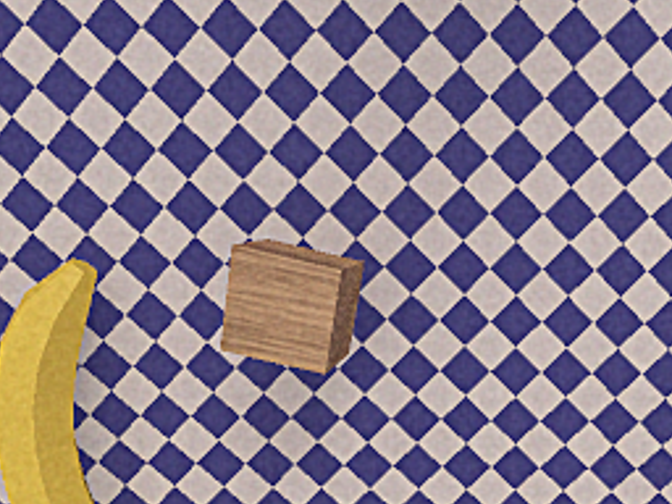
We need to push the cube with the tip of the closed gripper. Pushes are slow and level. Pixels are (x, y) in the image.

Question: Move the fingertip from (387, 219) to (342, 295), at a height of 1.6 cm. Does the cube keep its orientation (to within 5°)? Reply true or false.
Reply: false
